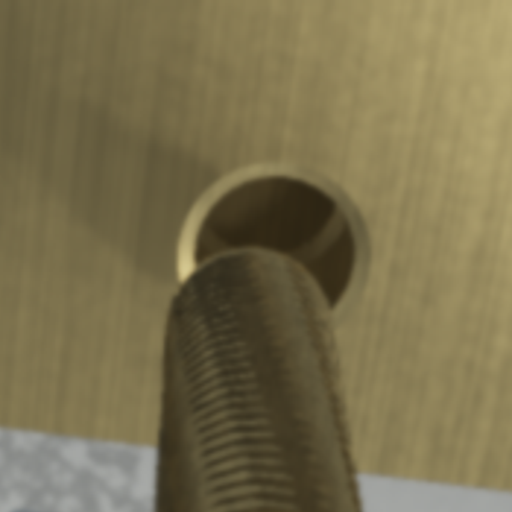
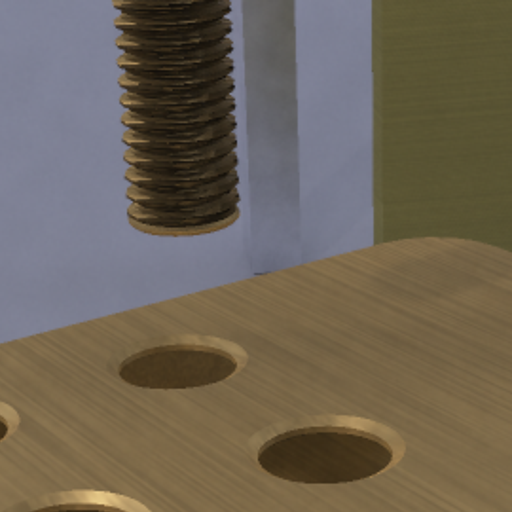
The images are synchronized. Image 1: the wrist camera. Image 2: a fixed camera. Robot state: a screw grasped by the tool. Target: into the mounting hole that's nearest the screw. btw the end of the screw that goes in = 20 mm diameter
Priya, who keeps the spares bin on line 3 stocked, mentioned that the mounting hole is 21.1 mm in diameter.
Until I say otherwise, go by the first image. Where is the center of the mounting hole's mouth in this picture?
(274, 259)
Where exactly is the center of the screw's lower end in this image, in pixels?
(248, 325)
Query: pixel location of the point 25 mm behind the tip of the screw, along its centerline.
(252, 399)
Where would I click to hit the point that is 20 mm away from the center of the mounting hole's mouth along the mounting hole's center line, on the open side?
(279, 307)
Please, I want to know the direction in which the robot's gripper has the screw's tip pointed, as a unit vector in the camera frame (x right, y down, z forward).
[0.00, -0.49, 0.87]
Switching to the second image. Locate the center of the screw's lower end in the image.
(184, 219)
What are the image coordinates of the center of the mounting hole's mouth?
(177, 360)
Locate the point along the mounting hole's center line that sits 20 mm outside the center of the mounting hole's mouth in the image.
(170, 253)
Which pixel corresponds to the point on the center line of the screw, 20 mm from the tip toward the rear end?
(177, 104)
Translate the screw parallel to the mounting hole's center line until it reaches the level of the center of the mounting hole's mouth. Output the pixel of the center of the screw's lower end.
(191, 354)
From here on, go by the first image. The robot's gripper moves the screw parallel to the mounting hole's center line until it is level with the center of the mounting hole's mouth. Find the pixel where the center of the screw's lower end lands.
(245, 263)
